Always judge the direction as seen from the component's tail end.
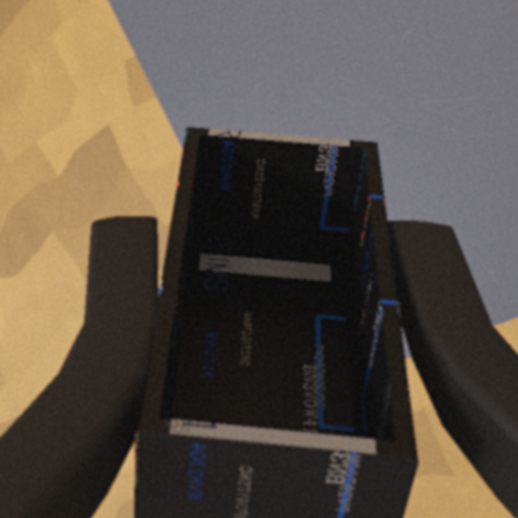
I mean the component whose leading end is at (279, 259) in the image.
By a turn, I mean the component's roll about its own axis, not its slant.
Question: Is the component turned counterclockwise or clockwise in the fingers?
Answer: Counterclockwise
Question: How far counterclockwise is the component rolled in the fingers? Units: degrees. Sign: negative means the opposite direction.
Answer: 7
